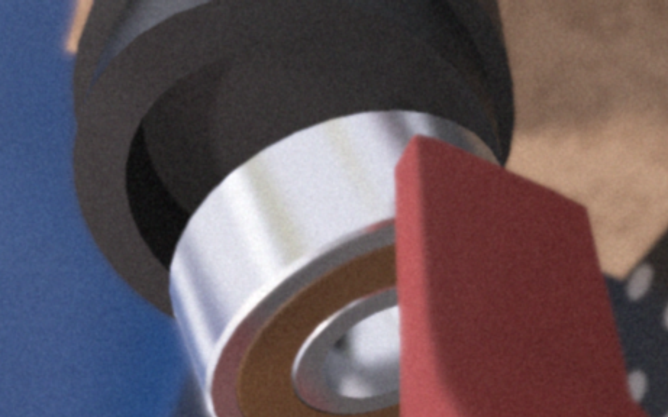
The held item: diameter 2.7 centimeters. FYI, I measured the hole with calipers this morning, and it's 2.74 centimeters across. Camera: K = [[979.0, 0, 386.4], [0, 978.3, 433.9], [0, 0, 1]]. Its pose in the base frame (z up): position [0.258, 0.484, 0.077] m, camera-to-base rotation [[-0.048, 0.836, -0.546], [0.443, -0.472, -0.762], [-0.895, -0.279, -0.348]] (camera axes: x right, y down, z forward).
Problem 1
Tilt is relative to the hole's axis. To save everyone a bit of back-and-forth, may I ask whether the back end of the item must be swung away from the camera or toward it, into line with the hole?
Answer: Toward
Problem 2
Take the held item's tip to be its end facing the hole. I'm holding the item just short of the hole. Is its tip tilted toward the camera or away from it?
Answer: Toward the camera.
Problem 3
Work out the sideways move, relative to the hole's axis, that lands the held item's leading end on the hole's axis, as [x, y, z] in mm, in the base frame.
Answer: [0.5, -3.9, 3.3]
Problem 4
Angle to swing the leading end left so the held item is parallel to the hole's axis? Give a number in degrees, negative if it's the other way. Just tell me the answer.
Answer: -21.3
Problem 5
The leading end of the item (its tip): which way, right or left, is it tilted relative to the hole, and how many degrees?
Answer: Left, 21.3°
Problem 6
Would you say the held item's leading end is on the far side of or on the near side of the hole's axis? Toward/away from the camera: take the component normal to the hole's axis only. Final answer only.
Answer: near side
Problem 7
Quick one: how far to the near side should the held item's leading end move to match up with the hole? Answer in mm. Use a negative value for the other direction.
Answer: -2.5
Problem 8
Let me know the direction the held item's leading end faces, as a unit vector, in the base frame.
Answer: [-0.91, -0.15, 0.38]
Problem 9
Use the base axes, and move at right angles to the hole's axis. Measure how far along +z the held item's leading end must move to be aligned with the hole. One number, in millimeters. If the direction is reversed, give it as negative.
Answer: 3.3
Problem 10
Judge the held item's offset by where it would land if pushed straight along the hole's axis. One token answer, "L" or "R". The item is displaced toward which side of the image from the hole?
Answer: R
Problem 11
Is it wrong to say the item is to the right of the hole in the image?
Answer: No
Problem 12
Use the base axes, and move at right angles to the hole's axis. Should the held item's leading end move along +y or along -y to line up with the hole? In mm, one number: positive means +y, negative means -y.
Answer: -3.9
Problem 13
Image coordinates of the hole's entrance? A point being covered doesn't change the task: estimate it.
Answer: (291, 203)
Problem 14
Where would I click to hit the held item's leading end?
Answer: (344, 257)
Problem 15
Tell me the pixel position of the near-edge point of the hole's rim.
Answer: (295, 50)
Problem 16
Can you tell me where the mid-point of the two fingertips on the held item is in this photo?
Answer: (384, 327)
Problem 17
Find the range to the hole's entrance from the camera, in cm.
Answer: 8.5 cm
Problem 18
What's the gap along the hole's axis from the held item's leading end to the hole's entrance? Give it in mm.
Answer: 9.7 mm
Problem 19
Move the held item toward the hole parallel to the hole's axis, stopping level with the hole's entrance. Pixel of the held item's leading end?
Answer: (346, 182)
